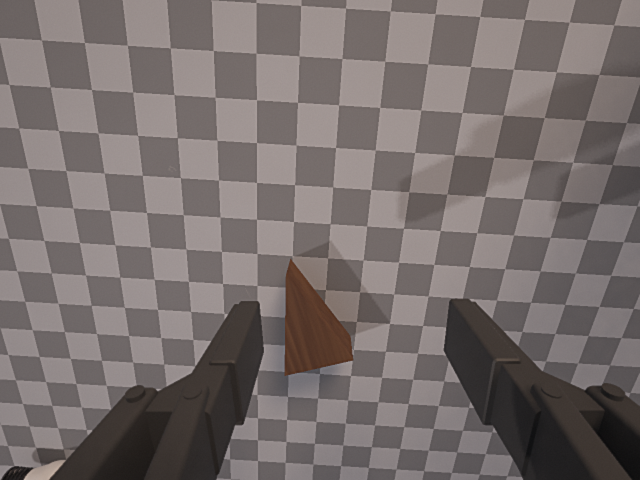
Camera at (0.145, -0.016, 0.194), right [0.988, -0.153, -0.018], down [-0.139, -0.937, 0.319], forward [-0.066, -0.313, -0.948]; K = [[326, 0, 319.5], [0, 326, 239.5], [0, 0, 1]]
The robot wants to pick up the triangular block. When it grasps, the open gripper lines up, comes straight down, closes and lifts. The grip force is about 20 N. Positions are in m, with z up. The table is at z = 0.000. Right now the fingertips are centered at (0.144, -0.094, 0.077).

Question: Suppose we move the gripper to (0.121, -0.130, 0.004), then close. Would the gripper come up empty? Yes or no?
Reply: No
